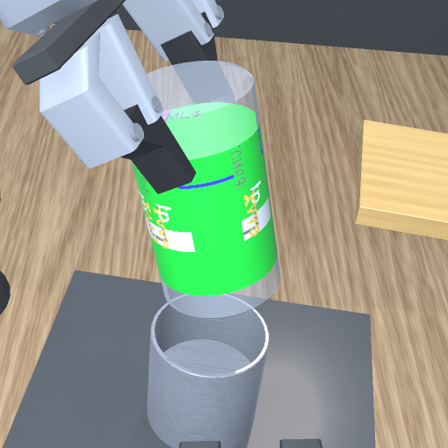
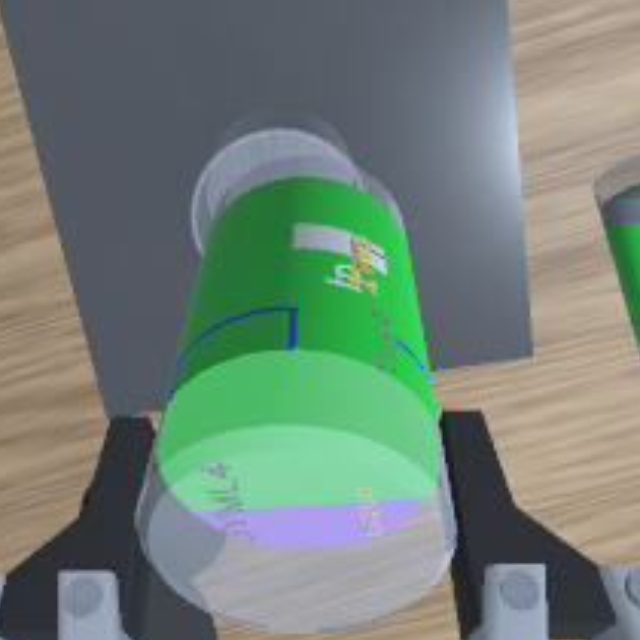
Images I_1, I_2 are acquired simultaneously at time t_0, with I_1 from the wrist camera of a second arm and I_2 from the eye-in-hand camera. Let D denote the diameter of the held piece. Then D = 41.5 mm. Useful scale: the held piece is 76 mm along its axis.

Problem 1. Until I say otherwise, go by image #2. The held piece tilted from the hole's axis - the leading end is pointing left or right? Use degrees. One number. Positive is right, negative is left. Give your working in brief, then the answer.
Leading end at [306, 239]
50 mm back along its center line: [299, 407]
If it were straight, that would be at [316, 334]
The difference has a component of 15.3 px left
At about 6.53 px/mm, that's 15.3 / 6.53 = 2.3 mm
Its rear end leans asin(2.3 / 50) = 3° that way, so its leading end points right
=> 3
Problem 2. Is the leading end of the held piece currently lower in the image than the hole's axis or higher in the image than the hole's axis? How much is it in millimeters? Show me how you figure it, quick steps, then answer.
Leading end at [306, 239], hole at [279, 218]
Gap along the axis ≈ 30.6 mm
Pushed straight in, it lands at [303, 204]
Its miss has a component of 14.0 px up in the image
Scale that way ≈ 3.79 px/mm
Offset = 14.0 / 3.79 = 3.7 mm
=> Higher, 3.7 mm
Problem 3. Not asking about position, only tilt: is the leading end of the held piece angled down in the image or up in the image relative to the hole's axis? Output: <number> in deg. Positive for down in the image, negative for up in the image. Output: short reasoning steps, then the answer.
Leading end at [306, 239]
50 mm back along its center line: [299, 407]
If it were straight, that would be at [316, 334]
The difference has a component of 78.6 px down in the image
At about 5.91 px/mm, that's 78.6 / 5.91 = 13.3 mm
Its rear end leans asin(13.3 / 50) = 15° that way, so its leading end points up in the image
=> -15
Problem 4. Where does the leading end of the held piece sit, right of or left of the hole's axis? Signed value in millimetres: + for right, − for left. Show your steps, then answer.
Leading end at [306, 239], hole at [279, 218]
Gap along the axis ≈ 30.6 mm
Pushed straight in, it lands at [303, 204]
Its miss has a component of 23.3 px right
Scale that way ≈ 3.91 px/mm
Offset = 23.3 / 3.91 = 6.0 mm
=> 6.0
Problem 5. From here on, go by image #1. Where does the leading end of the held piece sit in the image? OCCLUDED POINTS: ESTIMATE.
[222, 285]
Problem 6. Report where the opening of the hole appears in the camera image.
[210, 331]
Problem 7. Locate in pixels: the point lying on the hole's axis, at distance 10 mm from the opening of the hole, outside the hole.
[212, 313]
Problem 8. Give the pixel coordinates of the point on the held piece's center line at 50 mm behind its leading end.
[199, 159]
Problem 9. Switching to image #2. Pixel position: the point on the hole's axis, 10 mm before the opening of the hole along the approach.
[279, 229]
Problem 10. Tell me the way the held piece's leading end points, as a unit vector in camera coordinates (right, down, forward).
[0.06, -0.53, 0.84]
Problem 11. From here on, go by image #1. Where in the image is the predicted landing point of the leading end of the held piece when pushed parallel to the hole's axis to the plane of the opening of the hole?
[215, 344]
